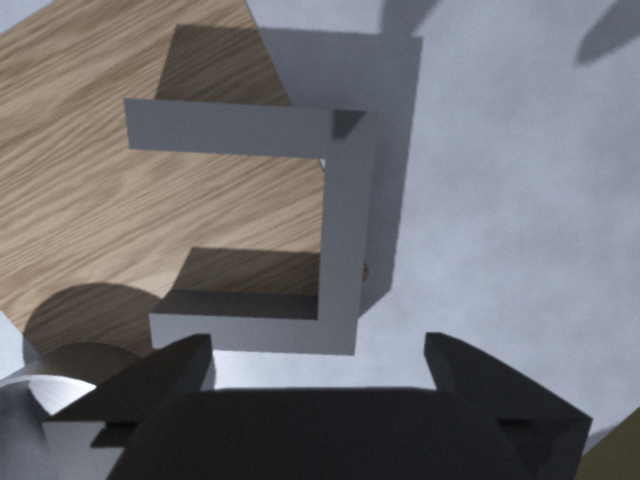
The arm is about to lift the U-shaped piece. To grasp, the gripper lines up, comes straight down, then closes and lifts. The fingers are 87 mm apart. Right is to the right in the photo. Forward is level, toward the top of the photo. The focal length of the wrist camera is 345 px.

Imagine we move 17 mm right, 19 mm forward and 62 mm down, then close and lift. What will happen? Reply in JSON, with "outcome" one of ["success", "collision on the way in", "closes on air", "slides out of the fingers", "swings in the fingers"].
{"outcome": "closes on air"}

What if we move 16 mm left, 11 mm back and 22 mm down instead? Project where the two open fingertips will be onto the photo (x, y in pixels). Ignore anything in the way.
[195, 335] and [376, 334]

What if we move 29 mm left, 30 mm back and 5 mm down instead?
[157, 394] and [350, 393]
